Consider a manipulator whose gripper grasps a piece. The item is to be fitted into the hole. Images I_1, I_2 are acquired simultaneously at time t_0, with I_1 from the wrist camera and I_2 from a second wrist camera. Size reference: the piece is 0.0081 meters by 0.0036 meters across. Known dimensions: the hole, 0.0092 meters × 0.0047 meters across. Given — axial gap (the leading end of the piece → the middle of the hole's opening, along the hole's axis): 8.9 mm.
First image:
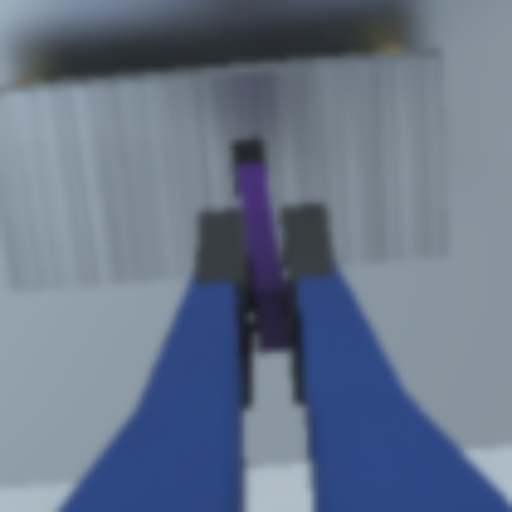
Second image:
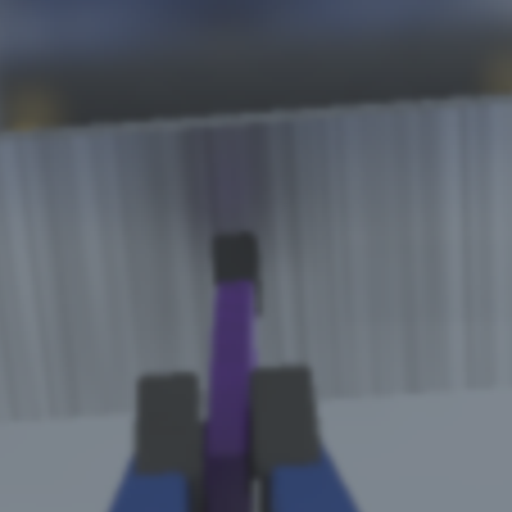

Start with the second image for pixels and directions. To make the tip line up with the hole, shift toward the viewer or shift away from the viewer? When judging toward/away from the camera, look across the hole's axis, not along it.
Toward
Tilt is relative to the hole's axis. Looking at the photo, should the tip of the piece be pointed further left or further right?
It should be pointed further left.
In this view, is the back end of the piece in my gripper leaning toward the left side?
Yes
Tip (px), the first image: (252, 192)
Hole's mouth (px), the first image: (249, 170)
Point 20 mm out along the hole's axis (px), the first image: (254, 235)
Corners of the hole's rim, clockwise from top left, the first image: (229, 140), (265, 137), (270, 200), (235, 203)
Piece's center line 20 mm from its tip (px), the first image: (262, 261)
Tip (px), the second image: (236, 321)
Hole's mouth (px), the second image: (236, 277)
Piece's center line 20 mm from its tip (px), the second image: (231, 416)
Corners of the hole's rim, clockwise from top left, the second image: (208, 234), (257, 230), (264, 319), (216, 322)
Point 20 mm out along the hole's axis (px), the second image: (238, 363)
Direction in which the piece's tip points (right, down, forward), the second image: [0.03, -0.47, 0.88]
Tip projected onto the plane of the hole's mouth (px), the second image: (235, 285)
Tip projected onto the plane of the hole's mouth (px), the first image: (250, 165)
